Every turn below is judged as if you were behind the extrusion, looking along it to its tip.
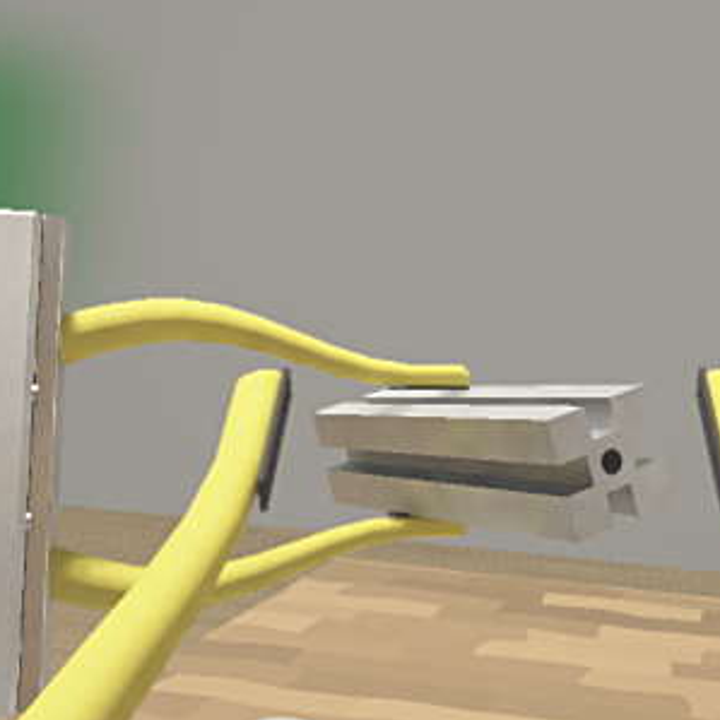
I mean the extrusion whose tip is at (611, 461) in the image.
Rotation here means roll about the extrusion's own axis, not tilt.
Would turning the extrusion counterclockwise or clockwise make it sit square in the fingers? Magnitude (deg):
16 degrees counterclockwise
